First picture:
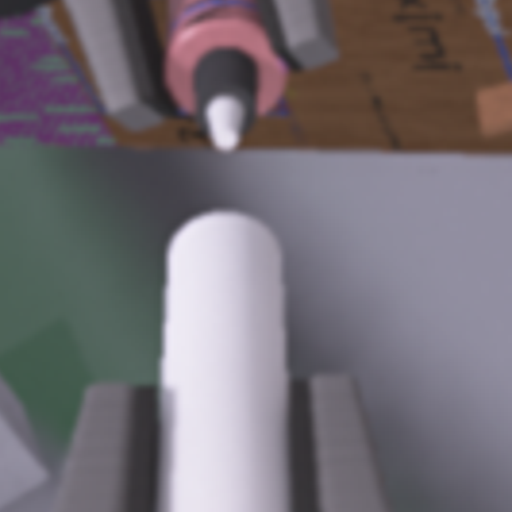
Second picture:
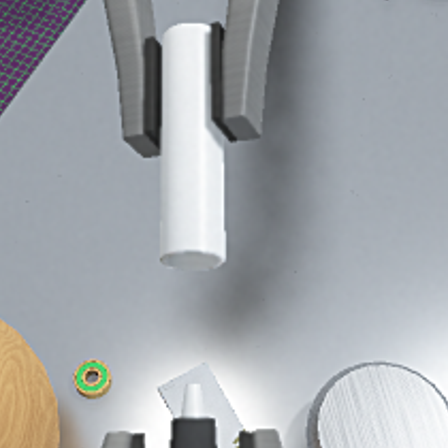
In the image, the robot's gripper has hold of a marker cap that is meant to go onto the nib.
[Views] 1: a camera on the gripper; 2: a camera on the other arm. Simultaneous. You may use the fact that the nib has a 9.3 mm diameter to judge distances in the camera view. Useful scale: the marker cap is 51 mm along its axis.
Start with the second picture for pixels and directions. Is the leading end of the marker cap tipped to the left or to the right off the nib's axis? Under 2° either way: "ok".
ok
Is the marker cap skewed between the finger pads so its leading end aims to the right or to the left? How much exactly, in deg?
0°
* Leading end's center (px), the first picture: [225, 256]
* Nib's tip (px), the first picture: [225, 139]
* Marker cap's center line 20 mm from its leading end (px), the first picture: [224, 375]
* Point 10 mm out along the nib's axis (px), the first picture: [225, 184]
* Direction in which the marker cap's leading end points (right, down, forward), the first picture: [-0.02, -0.48, 0.88]
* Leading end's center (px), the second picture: [192, 261]
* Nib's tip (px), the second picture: [192, 384]
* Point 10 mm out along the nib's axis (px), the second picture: [192, 332]
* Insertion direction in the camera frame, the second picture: [0.02, 0.94, -0.34]
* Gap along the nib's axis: 24 mm
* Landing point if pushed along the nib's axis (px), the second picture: [192, 384]
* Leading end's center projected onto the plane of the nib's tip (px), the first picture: [225, 139]
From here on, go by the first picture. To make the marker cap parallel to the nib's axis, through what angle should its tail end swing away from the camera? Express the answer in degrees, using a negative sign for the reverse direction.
0
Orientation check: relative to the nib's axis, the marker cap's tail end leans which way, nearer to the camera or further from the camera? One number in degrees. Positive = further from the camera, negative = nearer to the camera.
0
